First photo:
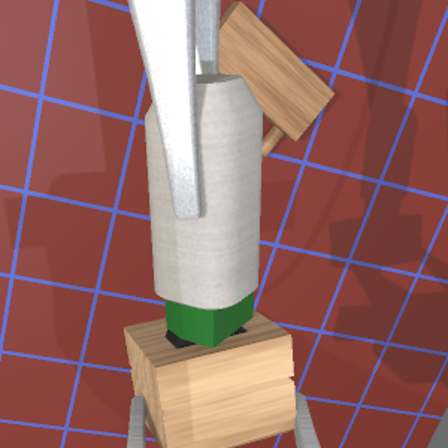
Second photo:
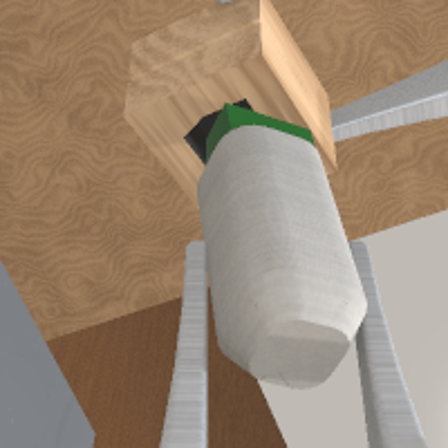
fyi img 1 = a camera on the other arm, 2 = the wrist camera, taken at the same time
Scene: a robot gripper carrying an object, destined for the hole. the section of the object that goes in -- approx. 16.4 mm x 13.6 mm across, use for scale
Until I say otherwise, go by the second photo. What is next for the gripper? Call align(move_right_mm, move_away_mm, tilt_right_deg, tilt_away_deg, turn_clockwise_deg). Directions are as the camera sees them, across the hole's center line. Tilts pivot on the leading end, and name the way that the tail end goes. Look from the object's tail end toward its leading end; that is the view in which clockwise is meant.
align(-3.2, 1.8, -6, 6, 36)
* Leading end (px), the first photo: (207, 325)
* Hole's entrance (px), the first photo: (202, 330)
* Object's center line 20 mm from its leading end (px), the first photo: (205, 237)
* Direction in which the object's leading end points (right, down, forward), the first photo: [0.05, 0.87, 0.50]
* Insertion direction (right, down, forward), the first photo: [0.13, 0.91, 0.38]
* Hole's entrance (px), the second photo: (233, 144)
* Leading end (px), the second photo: (251, 145)
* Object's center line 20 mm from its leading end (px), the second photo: (267, 216)
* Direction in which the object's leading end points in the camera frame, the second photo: [-0.09, -0.59, 0.80]
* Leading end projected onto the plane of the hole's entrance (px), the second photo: (251, 136)
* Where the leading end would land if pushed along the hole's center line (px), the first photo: (208, 335)
